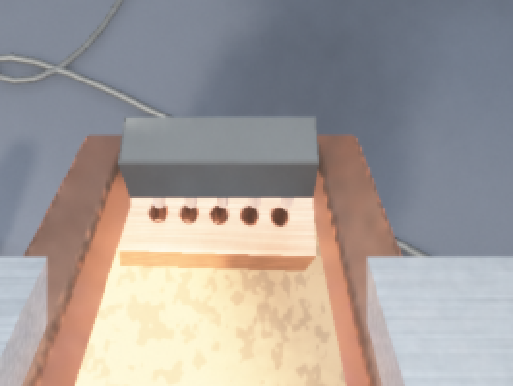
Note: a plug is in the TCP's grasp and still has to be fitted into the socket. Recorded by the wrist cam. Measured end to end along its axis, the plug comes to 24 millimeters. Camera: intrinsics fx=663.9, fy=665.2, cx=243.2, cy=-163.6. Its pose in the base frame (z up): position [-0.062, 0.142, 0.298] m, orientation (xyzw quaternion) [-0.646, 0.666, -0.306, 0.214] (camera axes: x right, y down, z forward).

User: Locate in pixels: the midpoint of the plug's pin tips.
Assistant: (223, 201)
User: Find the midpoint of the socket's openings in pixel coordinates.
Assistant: (219, 213)
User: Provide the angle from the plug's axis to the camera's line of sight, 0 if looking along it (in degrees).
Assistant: 18 deg
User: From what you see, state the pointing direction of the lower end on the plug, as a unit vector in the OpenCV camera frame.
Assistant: [0.00, 0.72, 0.69]
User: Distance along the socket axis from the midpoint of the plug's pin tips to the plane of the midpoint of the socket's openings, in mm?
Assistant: Hard to tell when looking along the axis: roughly 3 to 17 mm. A side view would settle it.
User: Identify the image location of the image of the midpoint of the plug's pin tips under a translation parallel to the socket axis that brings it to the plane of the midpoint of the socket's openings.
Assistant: (219, 214)
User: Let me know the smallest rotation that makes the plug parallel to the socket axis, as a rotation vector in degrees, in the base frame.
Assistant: [6, -3, 0]
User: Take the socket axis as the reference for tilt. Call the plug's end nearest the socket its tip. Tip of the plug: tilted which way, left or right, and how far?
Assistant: 6° to the right
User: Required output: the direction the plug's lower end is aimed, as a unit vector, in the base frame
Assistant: [-0.06, -0.11, -0.99]
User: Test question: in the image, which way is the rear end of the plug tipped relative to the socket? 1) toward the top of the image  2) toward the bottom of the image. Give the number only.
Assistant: 1
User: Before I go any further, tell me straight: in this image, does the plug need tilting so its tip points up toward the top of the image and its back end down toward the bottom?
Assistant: Yes
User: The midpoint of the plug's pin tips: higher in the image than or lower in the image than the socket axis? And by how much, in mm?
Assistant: Lower, 0.1 mm
